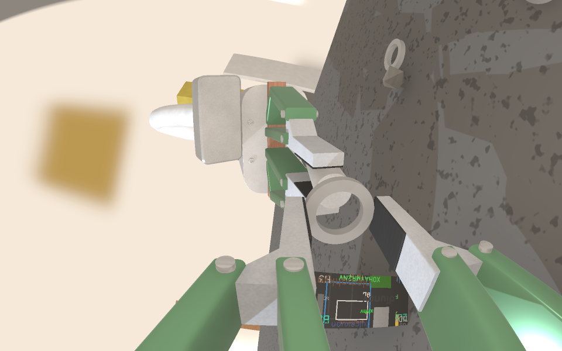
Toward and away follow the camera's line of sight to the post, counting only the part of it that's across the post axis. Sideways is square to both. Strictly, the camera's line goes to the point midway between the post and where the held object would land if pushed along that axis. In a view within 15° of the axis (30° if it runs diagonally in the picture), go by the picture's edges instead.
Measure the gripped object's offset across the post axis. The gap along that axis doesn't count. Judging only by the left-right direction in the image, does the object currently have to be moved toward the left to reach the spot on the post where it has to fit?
No
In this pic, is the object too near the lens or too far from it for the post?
Too far
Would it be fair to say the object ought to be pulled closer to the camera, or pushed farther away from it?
pulled
